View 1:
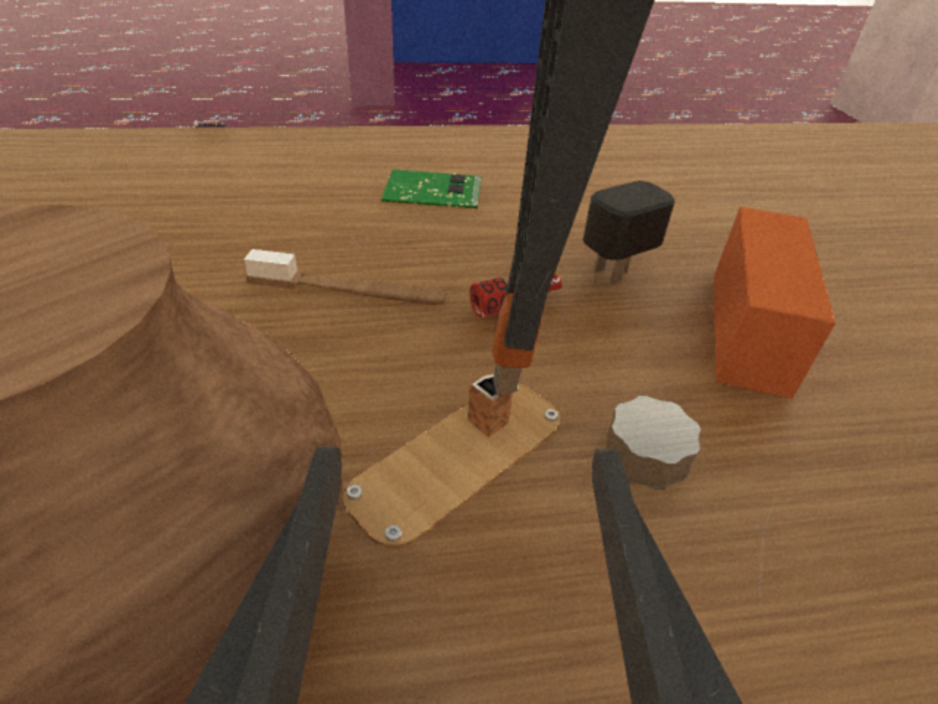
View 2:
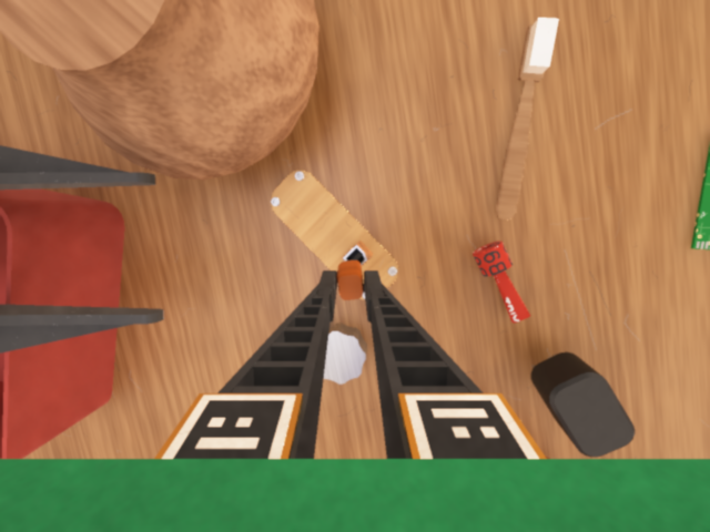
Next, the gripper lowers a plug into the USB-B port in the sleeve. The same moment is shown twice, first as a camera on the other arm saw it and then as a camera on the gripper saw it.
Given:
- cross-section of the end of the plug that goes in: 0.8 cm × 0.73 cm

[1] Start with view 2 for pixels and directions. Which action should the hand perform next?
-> Swing the plug's rear end 8 degrees left and 6 degrees up in the image, pivoting on its tip. Turn it 38 degrees counterclockwise, as seen from its rear end. Move the plug 2.7 mm right and 4.3 mm up in the image. Then slide it straight in.

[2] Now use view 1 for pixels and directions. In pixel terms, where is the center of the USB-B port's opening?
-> (491, 385)

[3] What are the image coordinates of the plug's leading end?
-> (504, 387)

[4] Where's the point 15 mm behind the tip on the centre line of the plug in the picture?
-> (512, 351)

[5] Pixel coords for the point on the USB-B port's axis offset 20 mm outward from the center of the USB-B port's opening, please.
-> (495, 342)

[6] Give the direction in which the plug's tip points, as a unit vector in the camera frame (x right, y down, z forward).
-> [-0.15, 0.83, 0.54]

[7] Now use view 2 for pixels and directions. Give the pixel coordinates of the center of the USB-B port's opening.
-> (356, 258)

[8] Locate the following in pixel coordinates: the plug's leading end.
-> (350, 266)

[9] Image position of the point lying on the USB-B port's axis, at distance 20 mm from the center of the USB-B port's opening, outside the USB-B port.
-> (351, 263)

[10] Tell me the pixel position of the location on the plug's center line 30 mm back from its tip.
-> (350, 284)

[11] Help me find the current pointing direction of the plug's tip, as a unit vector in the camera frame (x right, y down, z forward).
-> [0.00, -0.23, 0.97]

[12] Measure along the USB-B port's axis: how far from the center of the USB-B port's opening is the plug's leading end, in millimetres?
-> 2.2 mm

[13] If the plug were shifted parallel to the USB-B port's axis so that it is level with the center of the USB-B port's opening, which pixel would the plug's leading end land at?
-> (351, 266)

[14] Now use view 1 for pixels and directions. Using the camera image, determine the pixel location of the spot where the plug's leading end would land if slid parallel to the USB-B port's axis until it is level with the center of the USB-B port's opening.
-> (504, 391)
